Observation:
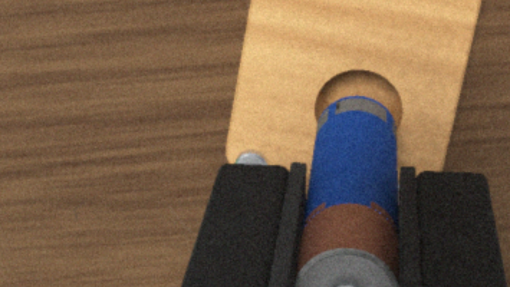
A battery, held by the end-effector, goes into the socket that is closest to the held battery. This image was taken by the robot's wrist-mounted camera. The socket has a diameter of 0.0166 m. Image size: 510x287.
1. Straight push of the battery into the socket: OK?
Yes. It's lined up and straight, so slide it straight in.
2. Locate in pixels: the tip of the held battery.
x=356, y=131
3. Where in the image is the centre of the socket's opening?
x=358, y=110
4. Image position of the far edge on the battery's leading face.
x=354, y=168
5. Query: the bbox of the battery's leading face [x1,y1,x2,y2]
[316, 94, 396, 168]
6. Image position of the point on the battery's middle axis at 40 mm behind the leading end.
x=348, y=255
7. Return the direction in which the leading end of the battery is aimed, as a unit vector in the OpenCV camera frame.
[0.02, -0.26, 0.97]
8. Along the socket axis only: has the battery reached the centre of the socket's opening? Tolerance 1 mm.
no
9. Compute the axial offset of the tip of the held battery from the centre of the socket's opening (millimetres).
9.9 mm
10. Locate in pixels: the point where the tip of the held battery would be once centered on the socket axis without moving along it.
x=357, y=134
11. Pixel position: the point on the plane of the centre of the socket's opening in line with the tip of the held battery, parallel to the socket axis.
x=358, y=108
